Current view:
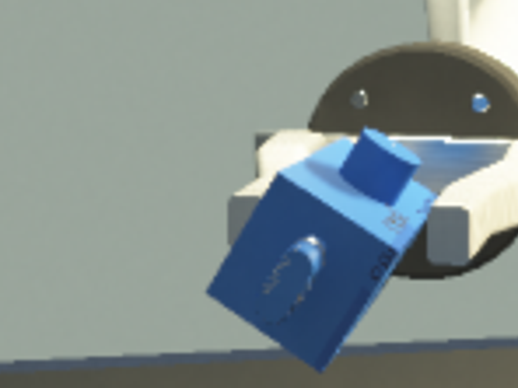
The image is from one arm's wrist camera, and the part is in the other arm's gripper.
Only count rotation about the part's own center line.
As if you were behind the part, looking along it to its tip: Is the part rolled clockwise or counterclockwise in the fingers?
Counterclockwise
